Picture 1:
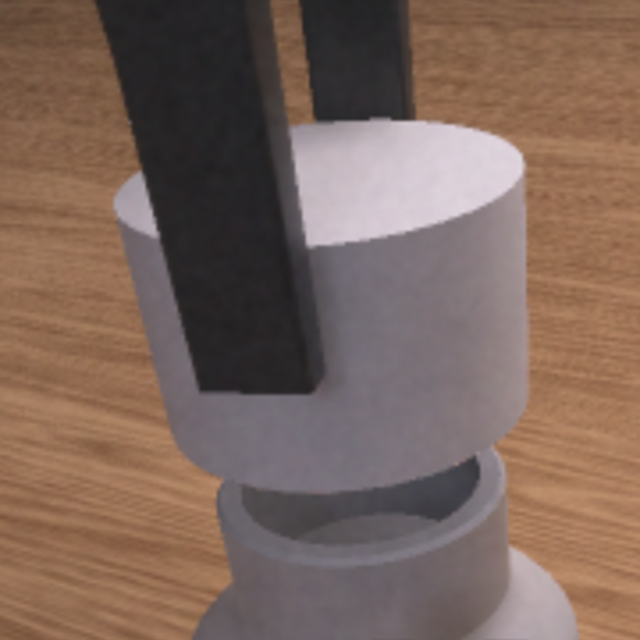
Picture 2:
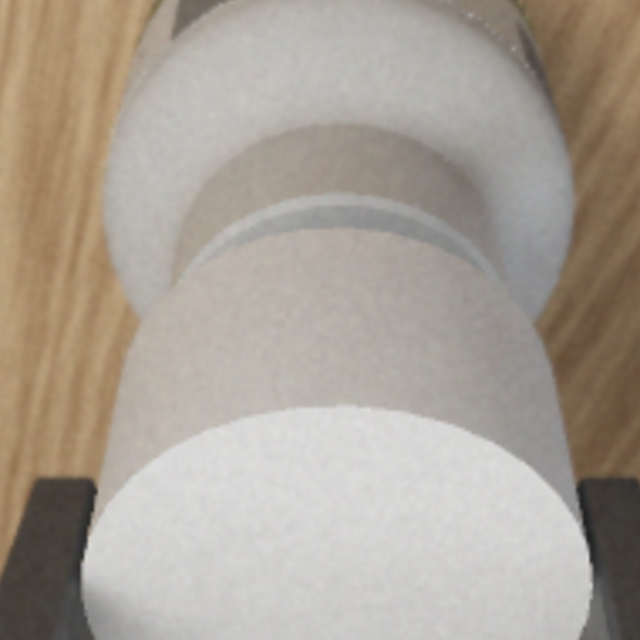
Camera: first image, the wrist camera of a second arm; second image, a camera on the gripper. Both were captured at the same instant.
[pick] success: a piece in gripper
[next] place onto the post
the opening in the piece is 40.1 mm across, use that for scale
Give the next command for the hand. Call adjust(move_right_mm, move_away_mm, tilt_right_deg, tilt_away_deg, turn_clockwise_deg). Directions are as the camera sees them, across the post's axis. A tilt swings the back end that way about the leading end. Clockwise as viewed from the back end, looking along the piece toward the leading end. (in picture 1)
adjust(0.0, -0.4, 0, 0, 0)
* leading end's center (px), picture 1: [350, 402]
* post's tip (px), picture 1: [360, 478]
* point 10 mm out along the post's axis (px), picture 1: [350, 407]
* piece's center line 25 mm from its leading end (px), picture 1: [321, 188]
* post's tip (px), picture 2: [339, 359]
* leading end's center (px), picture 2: [336, 420]
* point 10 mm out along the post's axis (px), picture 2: [340, 416]
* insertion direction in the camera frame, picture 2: [0.00, -0.71, 0.70]
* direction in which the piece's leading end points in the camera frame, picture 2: [0.00, -0.71, 0.70]
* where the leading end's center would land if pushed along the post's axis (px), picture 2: [336, 360]
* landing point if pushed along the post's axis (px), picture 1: [360, 477]
